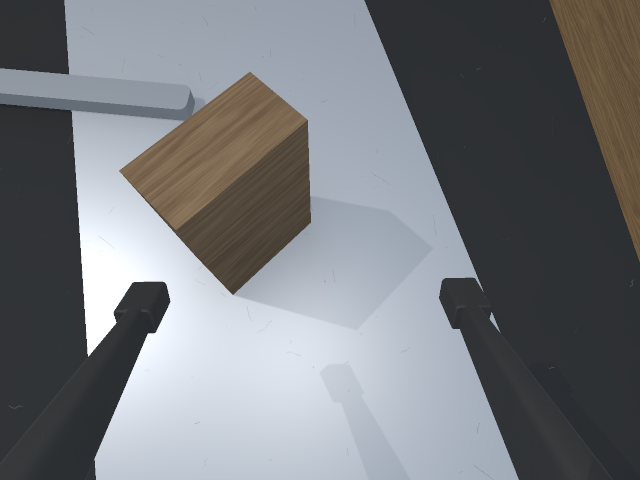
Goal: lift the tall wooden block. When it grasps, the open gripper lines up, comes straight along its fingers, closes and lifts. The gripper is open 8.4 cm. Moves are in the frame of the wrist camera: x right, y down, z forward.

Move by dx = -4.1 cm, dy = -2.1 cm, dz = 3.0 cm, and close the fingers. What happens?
It slips out as the fingers close.
